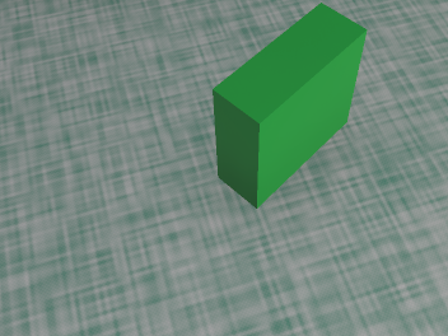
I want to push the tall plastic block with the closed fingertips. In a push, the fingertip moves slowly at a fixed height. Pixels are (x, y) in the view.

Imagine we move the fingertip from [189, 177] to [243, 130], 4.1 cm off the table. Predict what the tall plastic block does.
It slides along with almost no turn.
